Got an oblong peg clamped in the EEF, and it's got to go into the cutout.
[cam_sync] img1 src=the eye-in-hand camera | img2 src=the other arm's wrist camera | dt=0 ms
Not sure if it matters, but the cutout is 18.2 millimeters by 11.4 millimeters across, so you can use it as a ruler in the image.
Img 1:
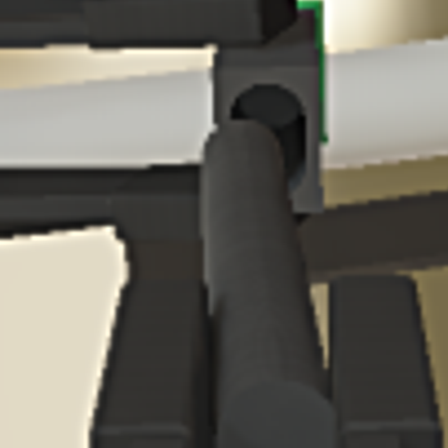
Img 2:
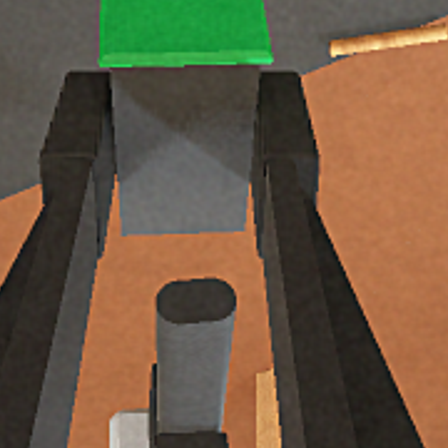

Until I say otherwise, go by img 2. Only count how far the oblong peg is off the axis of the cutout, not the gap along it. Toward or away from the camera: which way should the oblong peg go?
Away from the camera
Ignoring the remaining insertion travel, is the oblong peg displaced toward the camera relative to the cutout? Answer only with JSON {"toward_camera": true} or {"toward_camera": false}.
{"toward_camera": true}
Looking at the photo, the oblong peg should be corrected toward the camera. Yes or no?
No
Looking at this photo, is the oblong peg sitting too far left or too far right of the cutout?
It's sitting too far right.
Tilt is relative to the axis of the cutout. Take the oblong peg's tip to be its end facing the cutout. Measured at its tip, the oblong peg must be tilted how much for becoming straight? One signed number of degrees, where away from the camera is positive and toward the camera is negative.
+4°
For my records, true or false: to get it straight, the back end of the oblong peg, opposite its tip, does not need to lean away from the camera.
True
